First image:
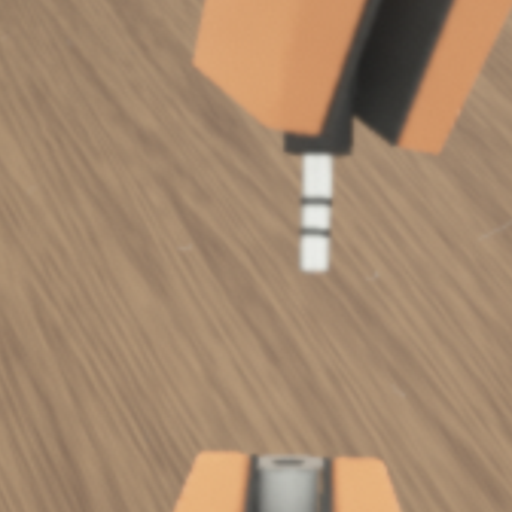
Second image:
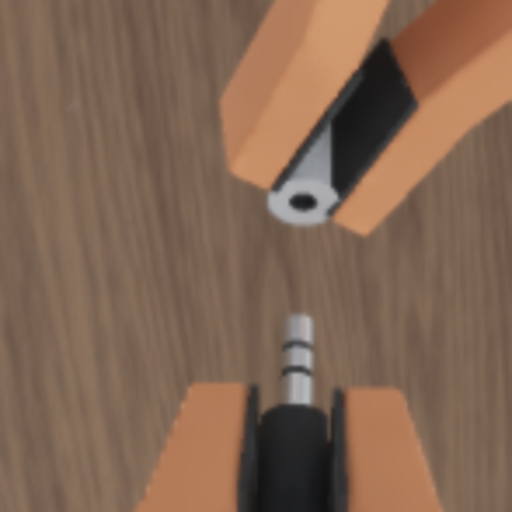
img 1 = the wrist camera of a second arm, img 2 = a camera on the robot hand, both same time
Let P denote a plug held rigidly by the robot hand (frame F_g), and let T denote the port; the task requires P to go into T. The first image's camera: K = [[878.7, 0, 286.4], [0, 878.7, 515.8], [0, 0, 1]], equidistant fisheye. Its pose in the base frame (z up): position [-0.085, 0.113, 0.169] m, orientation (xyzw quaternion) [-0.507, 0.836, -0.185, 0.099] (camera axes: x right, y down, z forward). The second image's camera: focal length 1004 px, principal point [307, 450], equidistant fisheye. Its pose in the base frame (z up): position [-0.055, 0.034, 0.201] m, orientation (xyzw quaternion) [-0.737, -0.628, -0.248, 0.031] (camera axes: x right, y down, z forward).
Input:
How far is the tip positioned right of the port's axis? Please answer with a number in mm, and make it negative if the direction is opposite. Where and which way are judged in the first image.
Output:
2.7
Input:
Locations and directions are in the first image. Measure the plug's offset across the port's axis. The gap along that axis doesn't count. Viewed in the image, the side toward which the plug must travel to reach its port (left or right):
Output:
Left
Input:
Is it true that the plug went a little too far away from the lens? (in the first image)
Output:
No
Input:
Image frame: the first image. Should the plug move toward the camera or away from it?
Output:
away
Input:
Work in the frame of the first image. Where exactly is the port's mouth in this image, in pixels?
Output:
[288, 462]
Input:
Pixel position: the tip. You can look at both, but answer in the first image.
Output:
[313, 274]
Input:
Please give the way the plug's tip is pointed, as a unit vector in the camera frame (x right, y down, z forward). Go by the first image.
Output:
[-0.03, 0.96, 0.26]
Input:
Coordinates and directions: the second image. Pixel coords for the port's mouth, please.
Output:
[303, 202]
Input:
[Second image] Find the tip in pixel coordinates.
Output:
[298, 319]
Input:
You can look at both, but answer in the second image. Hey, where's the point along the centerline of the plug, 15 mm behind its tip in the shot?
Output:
[294, 428]
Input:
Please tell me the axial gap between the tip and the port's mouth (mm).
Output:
22.4
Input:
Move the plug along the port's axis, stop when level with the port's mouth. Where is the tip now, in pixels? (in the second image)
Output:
[302, 179]
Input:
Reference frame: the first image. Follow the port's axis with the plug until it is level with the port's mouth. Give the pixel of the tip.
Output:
[311, 468]
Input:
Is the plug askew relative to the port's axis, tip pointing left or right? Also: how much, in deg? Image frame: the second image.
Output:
0 degrees
